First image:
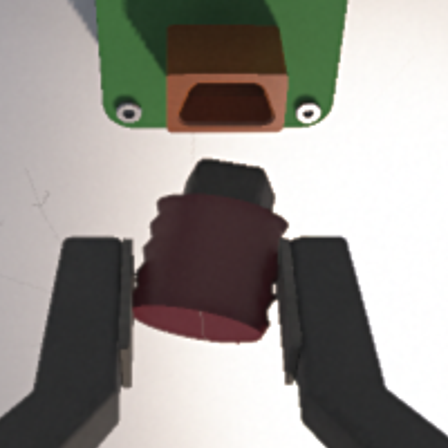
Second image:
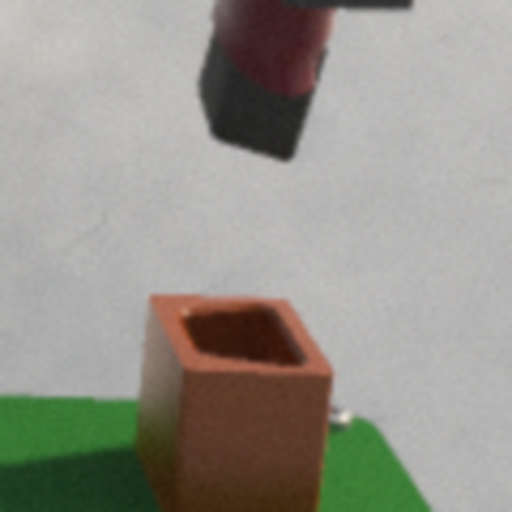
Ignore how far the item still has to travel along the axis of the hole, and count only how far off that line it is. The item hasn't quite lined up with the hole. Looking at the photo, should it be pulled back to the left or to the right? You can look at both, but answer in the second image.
It should be pulled back to the right.
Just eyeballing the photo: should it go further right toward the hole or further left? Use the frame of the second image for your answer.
It should go further right.
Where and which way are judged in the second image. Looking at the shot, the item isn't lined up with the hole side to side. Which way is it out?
Left
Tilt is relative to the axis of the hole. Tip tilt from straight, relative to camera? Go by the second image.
11° away from the camera.
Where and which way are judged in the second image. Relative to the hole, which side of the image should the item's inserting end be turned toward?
Right
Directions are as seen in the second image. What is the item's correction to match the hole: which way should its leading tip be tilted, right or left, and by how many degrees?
Right, 10 degrees
